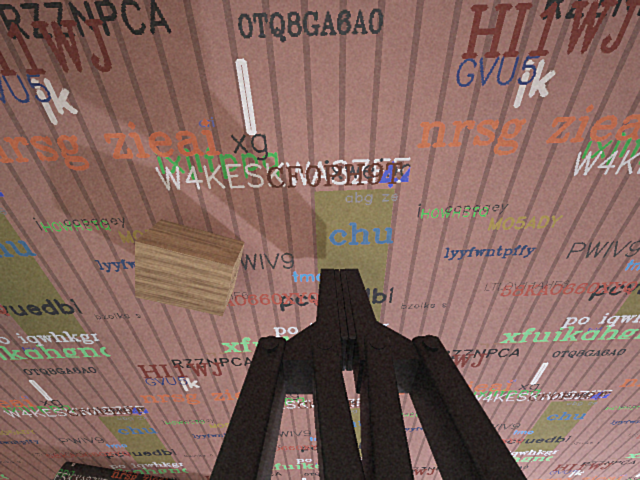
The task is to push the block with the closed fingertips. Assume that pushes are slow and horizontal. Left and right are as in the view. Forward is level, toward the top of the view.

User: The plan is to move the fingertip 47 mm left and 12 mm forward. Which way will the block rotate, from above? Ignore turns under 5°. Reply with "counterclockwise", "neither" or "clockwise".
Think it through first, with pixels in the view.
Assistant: The push goes from (338, 284) to (222, 261).
In the view, it goes mostly left.
The center of mass is at (192, 268).
The push's line passes above the center of mass.
Pushing left, above the center of mass, turns it counterclockwise.
Answer: counterclockwise

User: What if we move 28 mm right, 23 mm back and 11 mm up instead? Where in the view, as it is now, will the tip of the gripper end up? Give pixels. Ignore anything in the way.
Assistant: (403, 340)
